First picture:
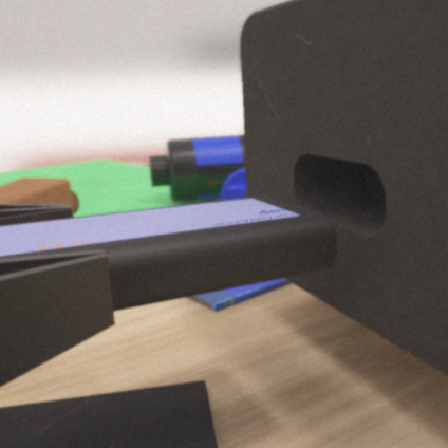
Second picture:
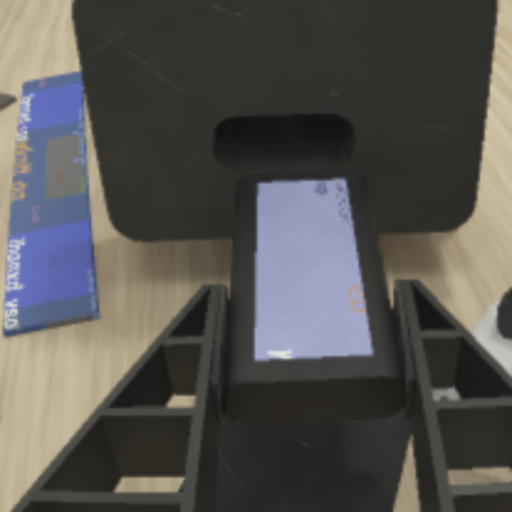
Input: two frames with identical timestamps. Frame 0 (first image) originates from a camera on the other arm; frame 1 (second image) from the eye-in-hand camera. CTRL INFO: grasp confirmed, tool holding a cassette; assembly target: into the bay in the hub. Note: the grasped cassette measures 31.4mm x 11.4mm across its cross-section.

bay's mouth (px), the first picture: (333, 192)
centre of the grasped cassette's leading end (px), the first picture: (294, 229)
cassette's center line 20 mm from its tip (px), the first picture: (209, 241)
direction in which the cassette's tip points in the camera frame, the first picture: [0.89, -0.09, 0.45]
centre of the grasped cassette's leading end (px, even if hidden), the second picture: (301, 191)
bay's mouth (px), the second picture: (283, 142)
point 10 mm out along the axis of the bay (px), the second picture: (283, 163)
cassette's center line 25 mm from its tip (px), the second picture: (305, 251)
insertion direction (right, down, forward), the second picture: [-0.04, -0.65, 0.76]
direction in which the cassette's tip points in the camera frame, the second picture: [-0.06, -0.63, 0.78]
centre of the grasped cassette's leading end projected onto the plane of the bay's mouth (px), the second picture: (300, 162)
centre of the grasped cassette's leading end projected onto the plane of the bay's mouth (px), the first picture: (344, 220)

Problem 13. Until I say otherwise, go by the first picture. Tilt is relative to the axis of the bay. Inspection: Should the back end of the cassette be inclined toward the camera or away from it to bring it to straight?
The back end should be inclined 2° away from the camera.

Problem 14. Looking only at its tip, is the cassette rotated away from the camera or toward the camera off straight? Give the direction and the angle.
Away from the camera, 2°

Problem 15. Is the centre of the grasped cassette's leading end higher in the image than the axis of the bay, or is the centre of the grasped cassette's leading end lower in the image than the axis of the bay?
lower

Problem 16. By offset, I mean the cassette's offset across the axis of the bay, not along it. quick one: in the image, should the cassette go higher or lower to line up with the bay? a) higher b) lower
a

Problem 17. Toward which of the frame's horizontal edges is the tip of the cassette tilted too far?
Toward the bottom edge

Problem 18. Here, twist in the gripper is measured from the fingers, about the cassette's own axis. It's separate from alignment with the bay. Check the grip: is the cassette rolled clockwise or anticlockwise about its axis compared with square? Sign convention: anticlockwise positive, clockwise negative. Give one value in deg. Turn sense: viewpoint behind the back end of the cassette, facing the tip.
0

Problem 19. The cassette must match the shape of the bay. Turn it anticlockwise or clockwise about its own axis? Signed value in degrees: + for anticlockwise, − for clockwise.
0

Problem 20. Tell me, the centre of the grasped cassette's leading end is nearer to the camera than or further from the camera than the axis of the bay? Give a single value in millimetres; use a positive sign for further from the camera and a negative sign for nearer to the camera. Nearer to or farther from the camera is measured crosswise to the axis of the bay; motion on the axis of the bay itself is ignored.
-2.4

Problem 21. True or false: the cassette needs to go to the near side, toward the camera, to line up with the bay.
False
